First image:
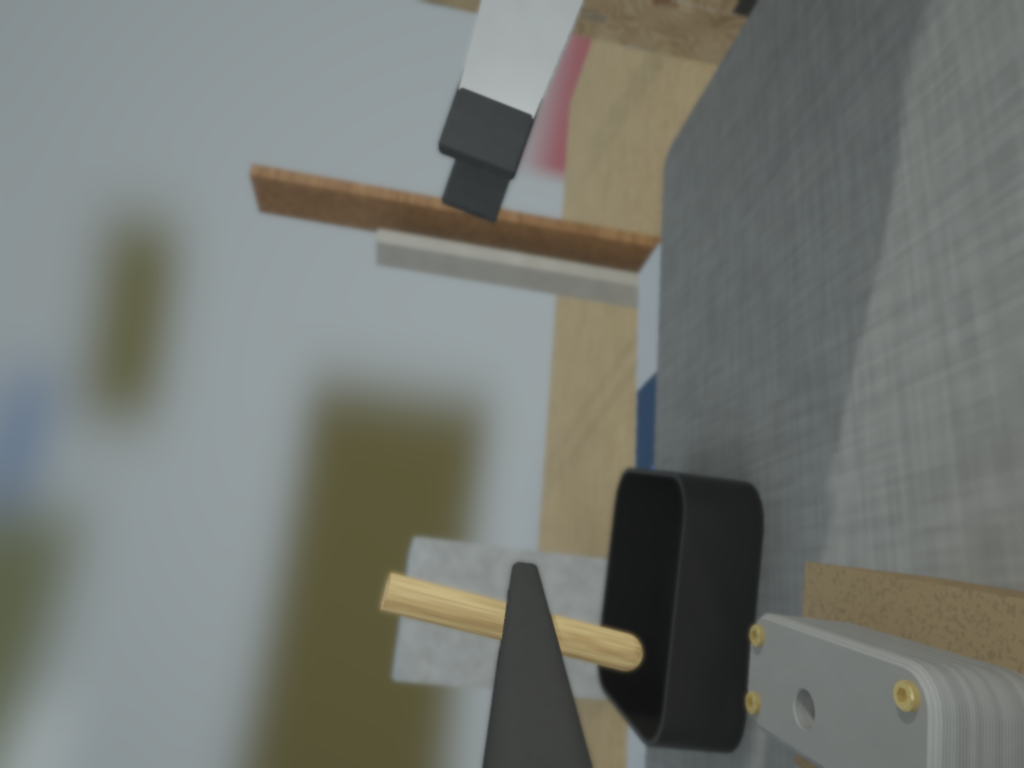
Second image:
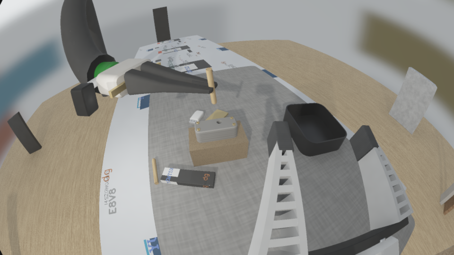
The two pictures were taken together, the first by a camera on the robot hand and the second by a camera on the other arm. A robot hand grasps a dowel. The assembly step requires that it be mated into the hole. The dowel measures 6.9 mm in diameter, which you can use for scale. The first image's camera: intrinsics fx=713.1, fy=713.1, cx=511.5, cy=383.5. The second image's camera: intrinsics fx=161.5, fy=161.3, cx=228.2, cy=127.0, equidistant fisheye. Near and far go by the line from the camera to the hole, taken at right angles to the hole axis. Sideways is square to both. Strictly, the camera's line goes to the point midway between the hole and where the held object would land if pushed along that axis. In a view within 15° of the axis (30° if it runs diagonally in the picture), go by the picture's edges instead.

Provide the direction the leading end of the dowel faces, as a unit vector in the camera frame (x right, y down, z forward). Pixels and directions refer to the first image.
[0.94, 0.30, 0.18]

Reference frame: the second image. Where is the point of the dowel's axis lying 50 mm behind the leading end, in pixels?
(208, 69)

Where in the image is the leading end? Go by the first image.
(640, 655)

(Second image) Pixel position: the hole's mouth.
(219, 121)

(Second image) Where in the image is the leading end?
(214, 103)

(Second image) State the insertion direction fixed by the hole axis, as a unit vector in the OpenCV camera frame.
[0.02, 0.75, 0.66]

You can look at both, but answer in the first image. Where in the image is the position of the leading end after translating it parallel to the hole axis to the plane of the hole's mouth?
(820, 673)

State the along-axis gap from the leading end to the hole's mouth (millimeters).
37.7 mm

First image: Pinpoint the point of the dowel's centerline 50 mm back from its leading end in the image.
(390, 592)

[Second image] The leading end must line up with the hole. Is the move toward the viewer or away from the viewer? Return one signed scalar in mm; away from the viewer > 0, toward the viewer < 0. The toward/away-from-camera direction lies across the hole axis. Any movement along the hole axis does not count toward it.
8.7

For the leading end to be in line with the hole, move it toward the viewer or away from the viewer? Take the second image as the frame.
away

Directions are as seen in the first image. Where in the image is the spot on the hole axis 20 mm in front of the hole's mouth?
(712, 700)

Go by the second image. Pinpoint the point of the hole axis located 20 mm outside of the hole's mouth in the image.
(218, 110)

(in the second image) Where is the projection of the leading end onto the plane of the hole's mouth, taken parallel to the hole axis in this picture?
(216, 126)

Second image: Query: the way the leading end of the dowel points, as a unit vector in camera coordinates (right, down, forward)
[0.06, 0.63, 0.77]

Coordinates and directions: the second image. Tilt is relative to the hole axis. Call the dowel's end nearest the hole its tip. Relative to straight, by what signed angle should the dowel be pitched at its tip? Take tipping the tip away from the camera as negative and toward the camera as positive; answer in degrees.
+9°

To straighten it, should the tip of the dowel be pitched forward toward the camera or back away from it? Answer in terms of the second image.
The tip should be pitched forward toward the camera.

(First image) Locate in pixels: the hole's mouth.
(803, 709)

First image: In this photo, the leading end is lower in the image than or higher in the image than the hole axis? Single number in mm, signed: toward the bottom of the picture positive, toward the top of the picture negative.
-7.0
